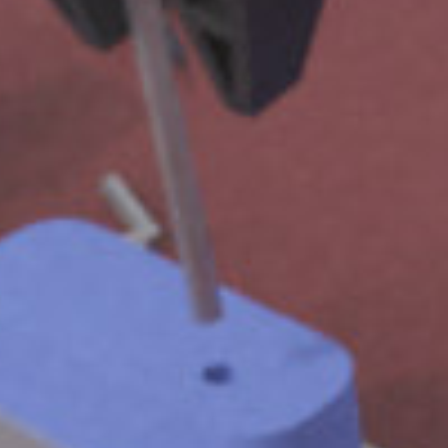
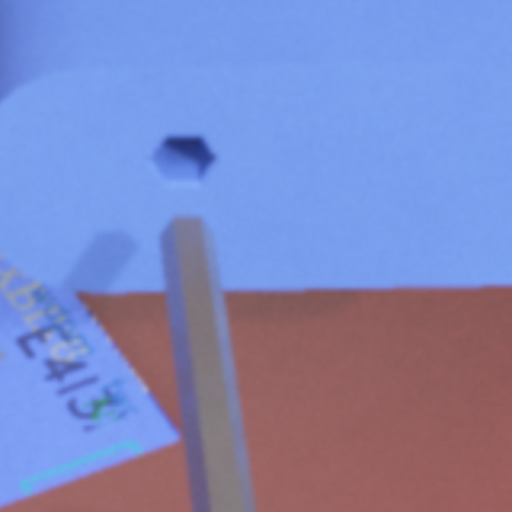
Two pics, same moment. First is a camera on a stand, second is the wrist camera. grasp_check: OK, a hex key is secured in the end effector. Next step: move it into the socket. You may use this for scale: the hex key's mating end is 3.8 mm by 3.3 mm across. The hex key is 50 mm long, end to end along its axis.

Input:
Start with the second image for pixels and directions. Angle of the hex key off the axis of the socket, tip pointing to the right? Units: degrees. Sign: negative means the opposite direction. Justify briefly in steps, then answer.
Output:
Tip at [186, 232]
20 mm back along its center line: [214, 440]
If it were straight, that would be at [194, 443]
The difference has a component of 19.7 px to the right
At about 16.28 px/mm, that's 19.7 / 16.28 = 1.2 mm
Its tail end leans asin(1.2 / 20) = 3° that way, so its tip points to the left
Answer: -3

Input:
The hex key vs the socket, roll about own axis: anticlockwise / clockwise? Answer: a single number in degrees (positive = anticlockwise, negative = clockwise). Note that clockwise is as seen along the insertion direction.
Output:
-1
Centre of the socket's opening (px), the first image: [221, 372]
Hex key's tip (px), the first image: [208, 318]
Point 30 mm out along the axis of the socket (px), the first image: [189, 166]
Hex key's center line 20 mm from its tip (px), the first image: [179, 176]
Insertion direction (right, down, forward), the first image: [0.06, 0.83, 0.55]
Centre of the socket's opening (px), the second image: [183, 161]
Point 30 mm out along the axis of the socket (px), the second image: [195, 467]
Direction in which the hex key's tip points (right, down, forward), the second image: [-0.07, -0.70, 0.71]
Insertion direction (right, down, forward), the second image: [-0.01, -0.71, 0.71]
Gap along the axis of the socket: 8.5 mm
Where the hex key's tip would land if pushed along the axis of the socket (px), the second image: [183, 154]
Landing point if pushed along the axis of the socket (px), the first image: [217, 374]

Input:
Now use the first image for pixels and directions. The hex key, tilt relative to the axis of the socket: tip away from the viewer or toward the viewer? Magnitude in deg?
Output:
2° toward

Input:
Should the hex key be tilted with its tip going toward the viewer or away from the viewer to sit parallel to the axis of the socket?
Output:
Away
